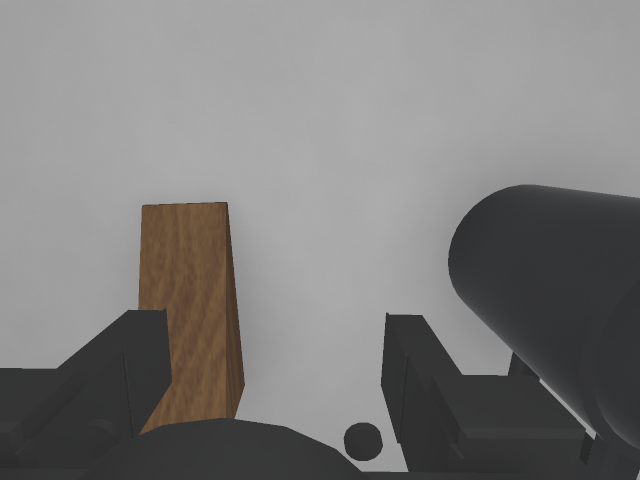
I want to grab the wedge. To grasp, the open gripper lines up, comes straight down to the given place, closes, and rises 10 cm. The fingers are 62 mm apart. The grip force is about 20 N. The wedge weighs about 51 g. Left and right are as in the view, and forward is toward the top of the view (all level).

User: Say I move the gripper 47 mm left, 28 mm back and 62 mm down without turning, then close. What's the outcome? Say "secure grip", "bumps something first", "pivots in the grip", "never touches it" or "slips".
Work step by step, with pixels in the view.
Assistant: Open fingertips: (128, 330) and (258, 332)
Their height above the table: 11 mm
Way in: clear.
The fingers overlap it by 21 mm from their tips.
Width at the pads: 39 mm
Once gripped, the pads press on it head-on.
Weight: about 51 g
Center of mass: (192, 340), 3 mm horizontally from the middle of where it's gripped
The pads can hold that.
Answer: secure grip
